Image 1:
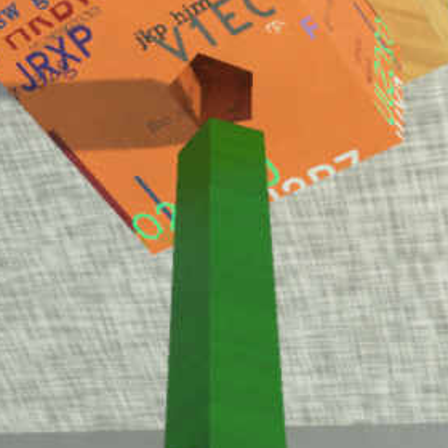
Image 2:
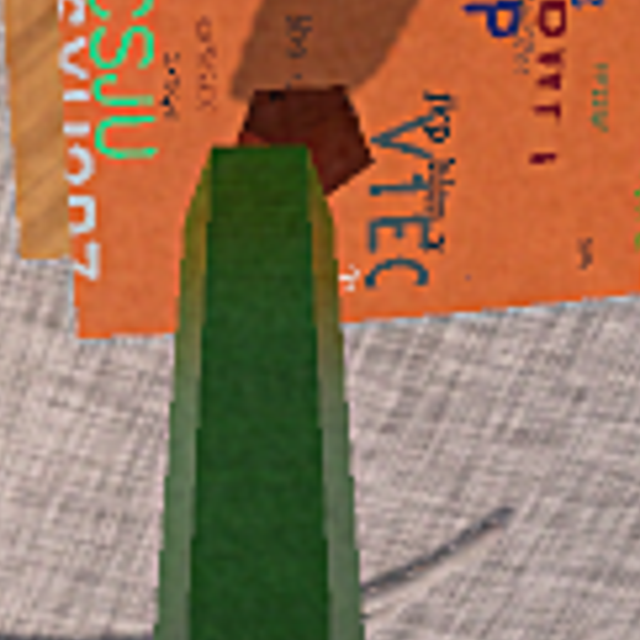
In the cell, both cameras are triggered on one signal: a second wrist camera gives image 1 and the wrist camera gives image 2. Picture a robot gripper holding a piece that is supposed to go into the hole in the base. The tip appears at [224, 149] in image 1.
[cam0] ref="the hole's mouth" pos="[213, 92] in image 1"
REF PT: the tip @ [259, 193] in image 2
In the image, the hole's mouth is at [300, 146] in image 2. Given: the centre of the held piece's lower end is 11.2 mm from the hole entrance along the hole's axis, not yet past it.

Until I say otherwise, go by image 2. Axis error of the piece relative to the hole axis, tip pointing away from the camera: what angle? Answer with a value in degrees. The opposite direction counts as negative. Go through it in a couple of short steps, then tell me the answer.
Tip at [259, 193]
50 mm back along its center line: [259, 511]
If it were straight, that would be at [330, 464]
The difference has a component of 30.6 px further from the camera
At about 9.15 px/mm, that's 30.6 / 9.15 = 3.3 mm
Its back end leans asin(3.3 / 50) = 4° that way, so its tip points nearer to the camera
=> -4
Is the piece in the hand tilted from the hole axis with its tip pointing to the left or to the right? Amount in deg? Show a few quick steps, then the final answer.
Tip at [259, 193]
50 mm back along its center line: [259, 511]
If it were straight, that would be at [330, 464]
The difference has a component of 83.1 px to the left
At about 12.04 px/mm, that's 83.1 / 12.04 = 6.9 mm
Its back end leans asin(6.9 / 50) = 8° that way, so its tip points to the right
=> Right, 8 degrees
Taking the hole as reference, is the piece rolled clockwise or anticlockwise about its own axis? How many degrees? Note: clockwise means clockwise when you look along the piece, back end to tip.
0 degrees
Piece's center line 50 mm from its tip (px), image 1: [228, 366]
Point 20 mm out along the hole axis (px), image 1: [196, 154]
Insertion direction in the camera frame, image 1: [0.21, -0.50, 0.84]
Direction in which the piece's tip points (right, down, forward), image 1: [0.06, -0.54, 0.84]
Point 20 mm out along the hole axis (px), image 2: [327, 226]
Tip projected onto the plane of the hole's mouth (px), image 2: [248, 150]
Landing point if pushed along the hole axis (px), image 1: [232, 115]
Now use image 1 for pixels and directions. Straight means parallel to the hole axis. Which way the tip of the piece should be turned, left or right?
It should be turned to the right.
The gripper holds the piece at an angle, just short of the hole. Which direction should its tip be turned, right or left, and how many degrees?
Right, 9 degrees
